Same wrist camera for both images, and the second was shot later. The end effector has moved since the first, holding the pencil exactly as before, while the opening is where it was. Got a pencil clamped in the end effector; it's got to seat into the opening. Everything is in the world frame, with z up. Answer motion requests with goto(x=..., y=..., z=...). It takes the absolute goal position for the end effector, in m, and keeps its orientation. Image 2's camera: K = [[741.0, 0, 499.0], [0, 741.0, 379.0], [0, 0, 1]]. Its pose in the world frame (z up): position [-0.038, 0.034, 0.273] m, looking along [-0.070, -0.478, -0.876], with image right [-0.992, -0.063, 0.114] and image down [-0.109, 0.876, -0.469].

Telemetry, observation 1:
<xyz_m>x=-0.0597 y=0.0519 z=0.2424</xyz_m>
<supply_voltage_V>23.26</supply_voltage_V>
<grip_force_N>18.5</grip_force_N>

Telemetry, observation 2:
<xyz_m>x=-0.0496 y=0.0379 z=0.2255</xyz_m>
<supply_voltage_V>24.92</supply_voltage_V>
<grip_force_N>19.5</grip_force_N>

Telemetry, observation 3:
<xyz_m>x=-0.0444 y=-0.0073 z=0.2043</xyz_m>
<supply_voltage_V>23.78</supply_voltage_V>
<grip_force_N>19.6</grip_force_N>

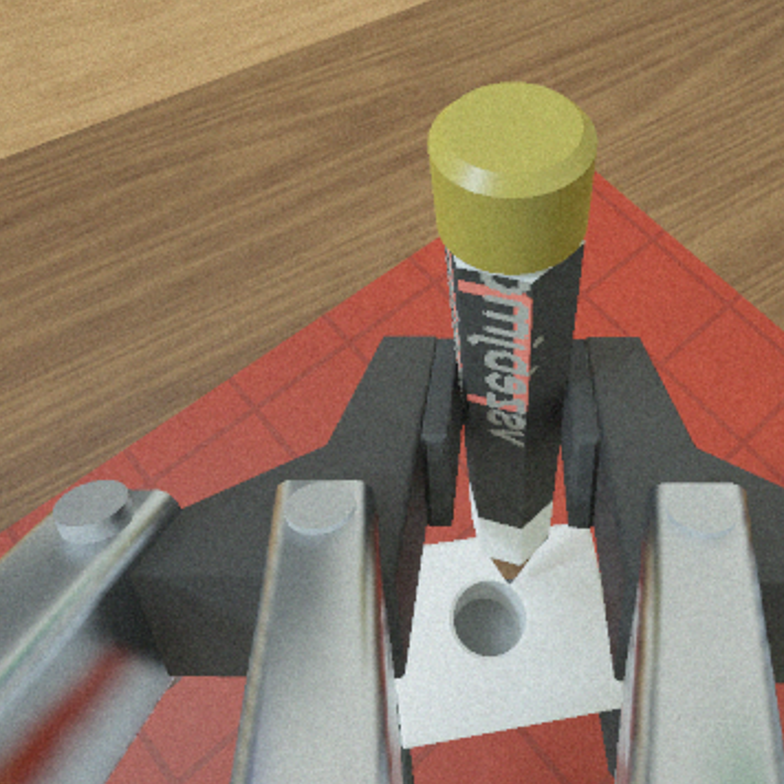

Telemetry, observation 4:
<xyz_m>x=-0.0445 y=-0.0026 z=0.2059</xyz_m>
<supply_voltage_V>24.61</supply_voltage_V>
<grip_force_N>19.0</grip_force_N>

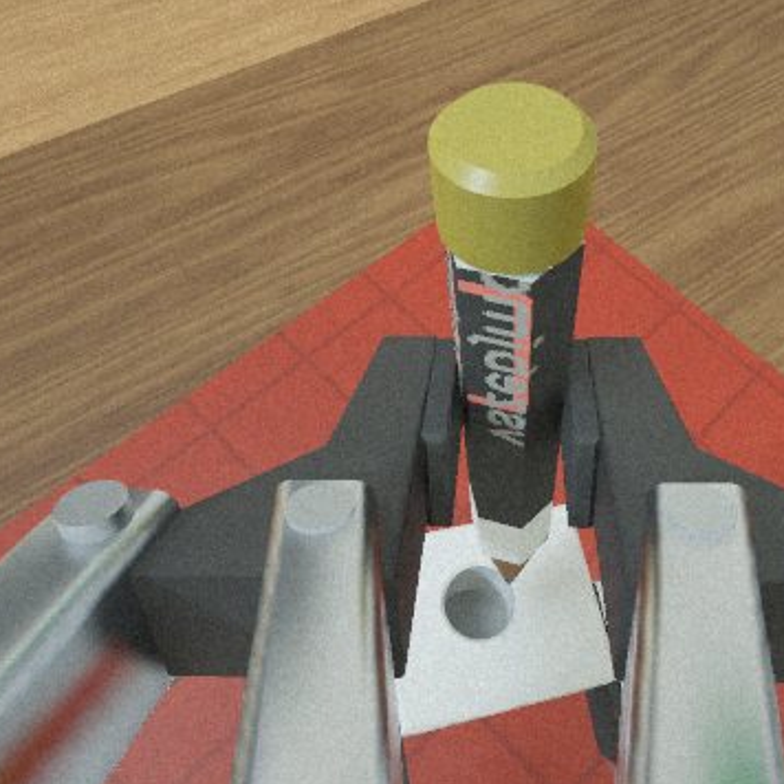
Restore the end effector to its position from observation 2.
goto(x=-0.0496, y=0.0379, z=0.2255)
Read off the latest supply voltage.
24.61 V
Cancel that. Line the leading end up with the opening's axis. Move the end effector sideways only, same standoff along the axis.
goto(x=-0.0404, y=0.0001, z=0.2059)
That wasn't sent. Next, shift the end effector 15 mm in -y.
goto(x=-0.0445, y=-0.0176, z=0.2059)
